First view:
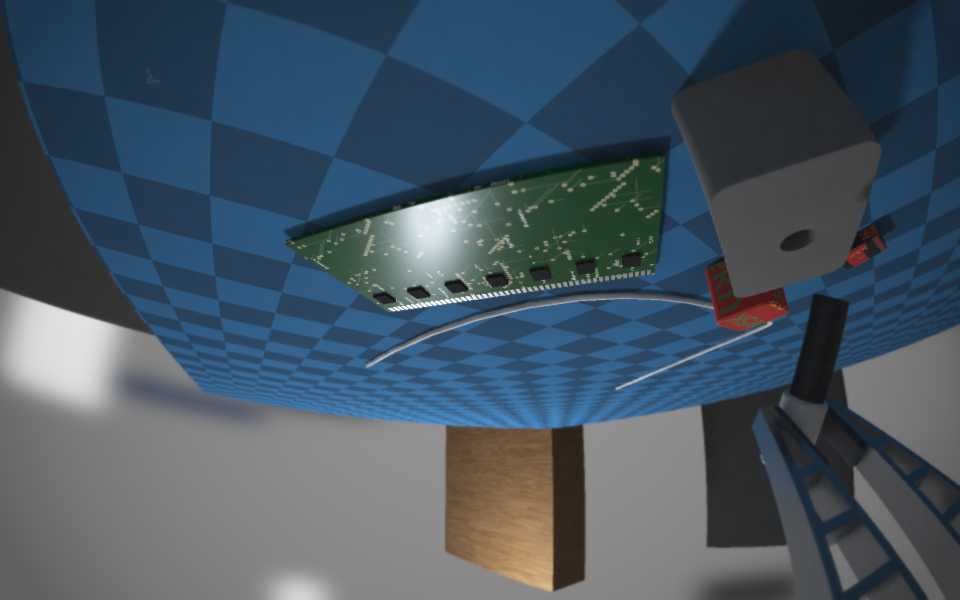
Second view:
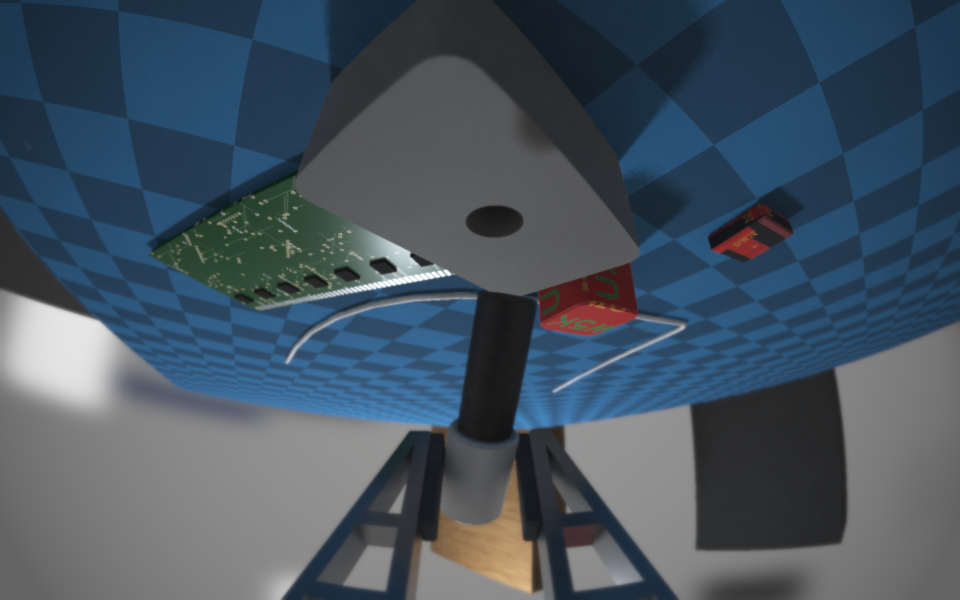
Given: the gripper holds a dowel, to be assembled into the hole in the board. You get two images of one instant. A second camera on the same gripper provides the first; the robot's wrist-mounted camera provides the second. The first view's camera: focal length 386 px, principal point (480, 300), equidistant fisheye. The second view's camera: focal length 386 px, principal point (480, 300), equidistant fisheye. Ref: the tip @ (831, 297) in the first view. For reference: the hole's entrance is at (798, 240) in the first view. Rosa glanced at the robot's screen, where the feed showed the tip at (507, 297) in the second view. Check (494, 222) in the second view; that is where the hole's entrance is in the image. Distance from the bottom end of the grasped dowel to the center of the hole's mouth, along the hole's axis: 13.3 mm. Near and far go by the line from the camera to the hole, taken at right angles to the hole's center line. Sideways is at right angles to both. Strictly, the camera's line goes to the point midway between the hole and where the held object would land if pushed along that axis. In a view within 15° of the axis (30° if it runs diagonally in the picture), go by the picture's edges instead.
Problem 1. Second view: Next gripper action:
Swing the dowel's back end 11° right and 30° to the near side, pivoting on its tip. Shift the dowel 0.2 cm left and 0.2 cm to the far side. Then push it straight in.
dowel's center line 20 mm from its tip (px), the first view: (804, 402)
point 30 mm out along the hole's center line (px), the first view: (837, 391)
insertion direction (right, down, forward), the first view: [0.00, -0.92, 0.38]
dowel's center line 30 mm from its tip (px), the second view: (473, 490)
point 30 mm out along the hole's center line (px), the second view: (497, 429)
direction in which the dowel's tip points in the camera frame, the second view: [0.16, -0.98, -0.14]
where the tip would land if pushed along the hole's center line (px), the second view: (504, 212)
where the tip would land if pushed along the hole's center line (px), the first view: (810, 234)

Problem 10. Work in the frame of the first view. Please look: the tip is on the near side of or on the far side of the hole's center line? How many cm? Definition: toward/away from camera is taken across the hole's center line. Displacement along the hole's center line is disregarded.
0.0 cm

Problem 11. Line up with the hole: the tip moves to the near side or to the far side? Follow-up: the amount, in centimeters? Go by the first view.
0.0 cm

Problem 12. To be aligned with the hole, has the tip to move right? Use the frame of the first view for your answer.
no

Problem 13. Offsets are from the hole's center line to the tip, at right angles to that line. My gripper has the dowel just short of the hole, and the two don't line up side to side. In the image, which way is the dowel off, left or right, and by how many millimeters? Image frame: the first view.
Right, 3 mm
